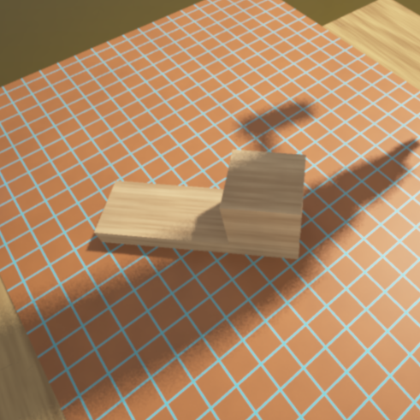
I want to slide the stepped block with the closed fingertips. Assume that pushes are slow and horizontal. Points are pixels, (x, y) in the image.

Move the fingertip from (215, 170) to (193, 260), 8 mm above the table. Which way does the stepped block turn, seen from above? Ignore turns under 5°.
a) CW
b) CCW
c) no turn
b
